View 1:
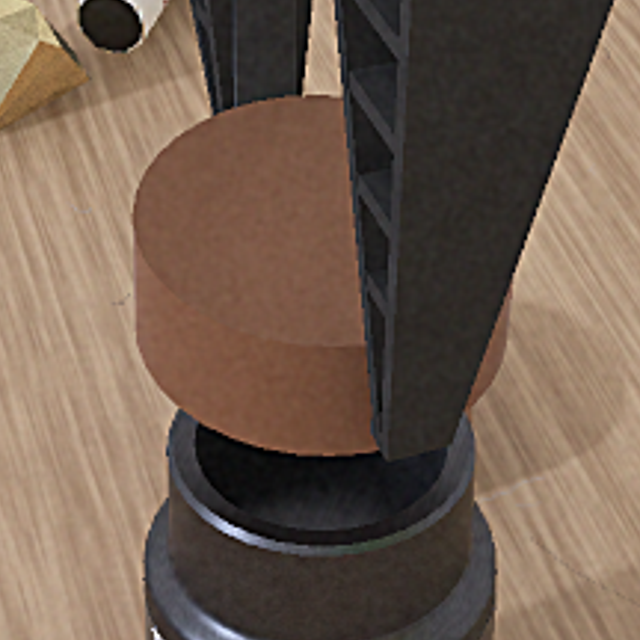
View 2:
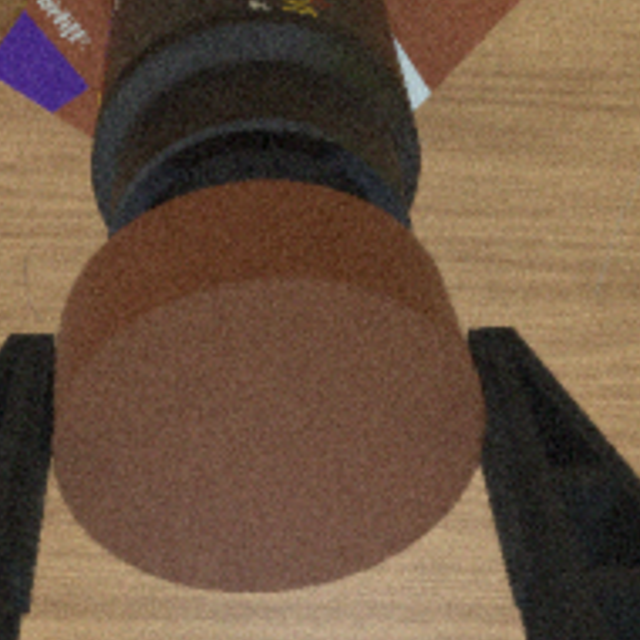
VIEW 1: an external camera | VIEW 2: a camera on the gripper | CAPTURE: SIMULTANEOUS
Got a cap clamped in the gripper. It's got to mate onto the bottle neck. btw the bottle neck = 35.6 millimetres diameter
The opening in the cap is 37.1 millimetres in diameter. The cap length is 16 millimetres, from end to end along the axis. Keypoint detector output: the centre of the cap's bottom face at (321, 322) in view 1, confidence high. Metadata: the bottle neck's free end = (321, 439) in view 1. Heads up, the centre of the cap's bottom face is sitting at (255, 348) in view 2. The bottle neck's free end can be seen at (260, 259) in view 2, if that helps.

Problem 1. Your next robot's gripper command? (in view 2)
Tilt the cap's rear end 3.5° left, pivoting on its leading end. Shift the cap 1.1 mm right. Then guide it straight on.
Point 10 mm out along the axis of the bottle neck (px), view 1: (322, 373)
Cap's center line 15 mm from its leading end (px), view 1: (325, 219)
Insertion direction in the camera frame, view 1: [-0.01, 0.84, 0.55]
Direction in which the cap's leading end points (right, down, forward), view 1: [-0.03, 0.80, 0.59]
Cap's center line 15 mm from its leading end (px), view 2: (269, 447)
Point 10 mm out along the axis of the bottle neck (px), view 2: (263, 312)
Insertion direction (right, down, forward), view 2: [0.00, -0.66, 0.75]
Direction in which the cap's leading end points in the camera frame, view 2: [-0.06, -0.65, 0.75]
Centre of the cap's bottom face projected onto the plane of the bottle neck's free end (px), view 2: (250, 258)
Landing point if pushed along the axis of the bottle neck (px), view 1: (320, 433)
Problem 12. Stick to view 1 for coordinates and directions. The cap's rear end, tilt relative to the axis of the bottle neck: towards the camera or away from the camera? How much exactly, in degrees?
Towards, 3.2°
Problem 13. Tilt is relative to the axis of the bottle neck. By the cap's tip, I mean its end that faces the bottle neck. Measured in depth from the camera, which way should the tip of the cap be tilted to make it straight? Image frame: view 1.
Toward the camera
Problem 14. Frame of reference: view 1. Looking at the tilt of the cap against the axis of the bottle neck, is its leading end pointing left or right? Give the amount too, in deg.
Left, 1.3°
